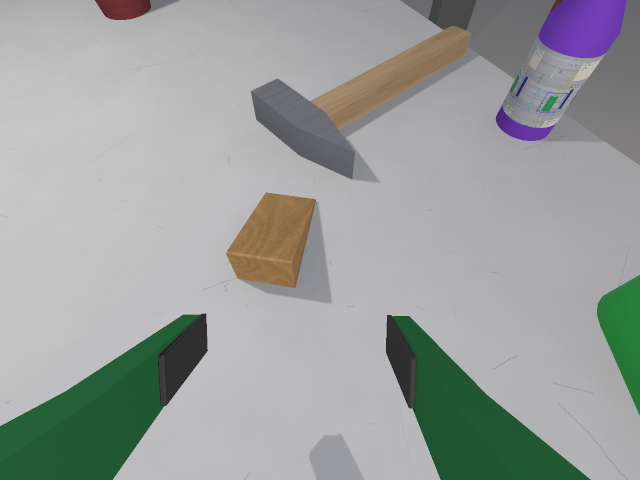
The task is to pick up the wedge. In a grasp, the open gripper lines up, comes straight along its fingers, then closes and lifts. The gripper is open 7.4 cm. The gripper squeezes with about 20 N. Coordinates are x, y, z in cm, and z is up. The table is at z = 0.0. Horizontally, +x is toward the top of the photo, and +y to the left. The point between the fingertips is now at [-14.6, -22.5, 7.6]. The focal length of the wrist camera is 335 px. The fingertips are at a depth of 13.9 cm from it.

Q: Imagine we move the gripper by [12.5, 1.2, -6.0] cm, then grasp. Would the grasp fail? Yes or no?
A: Yes

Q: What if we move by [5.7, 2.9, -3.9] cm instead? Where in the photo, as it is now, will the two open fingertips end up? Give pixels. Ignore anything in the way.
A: [195, 258] and [317, 259]

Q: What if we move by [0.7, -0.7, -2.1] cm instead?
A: [237, 331] and [393, 332]

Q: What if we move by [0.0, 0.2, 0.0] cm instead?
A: [203, 332] and [382, 333]

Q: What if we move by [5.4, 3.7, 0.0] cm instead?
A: [154, 225] and [301, 226]

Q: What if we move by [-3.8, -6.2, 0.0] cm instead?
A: [363, 438] and [574, 441]

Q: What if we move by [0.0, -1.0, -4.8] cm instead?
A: [251, 360] and [390, 361]
